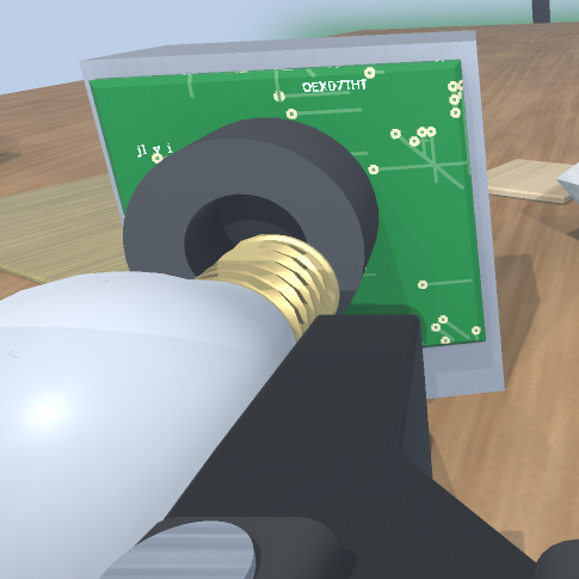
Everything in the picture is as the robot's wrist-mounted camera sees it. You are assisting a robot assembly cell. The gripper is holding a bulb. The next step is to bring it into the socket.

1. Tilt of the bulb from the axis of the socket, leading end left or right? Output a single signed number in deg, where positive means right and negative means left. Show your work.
Leading end at [282, 287]
30 mm back along its center line: [76, 500]
If it were straight, that would be at [149, 494]
The difference has a component of 76.0 px left
At about 18.5 px/mm, that's 76.0 / 18.5 = 4.1 mm
Its tail end leans asin(4.1 / 30) = 8° that way, so its leading end points right
Answer: 8
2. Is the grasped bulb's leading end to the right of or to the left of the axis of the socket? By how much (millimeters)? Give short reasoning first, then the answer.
Leading end at [282, 287], socket at [247, 250]
Gap along the axis ≈ 11.3 mm
Pushed straight in, it lands at [308, 247]
Its miss has a component of 60.9 px right
Scale that way ≈ 9.16 px/mm
Offset = 60.9 / 9.16 = 6.6 mm
Answer: 6.6 mm right
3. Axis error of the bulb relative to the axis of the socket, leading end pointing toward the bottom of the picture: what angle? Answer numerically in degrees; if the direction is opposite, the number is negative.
0
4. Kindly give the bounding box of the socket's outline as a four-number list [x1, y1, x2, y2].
[184, 194, 308, 303]
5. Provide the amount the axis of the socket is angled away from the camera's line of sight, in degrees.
27
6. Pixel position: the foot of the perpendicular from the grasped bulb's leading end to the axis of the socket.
[211, 290]
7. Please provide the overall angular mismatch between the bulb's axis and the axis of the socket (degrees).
8
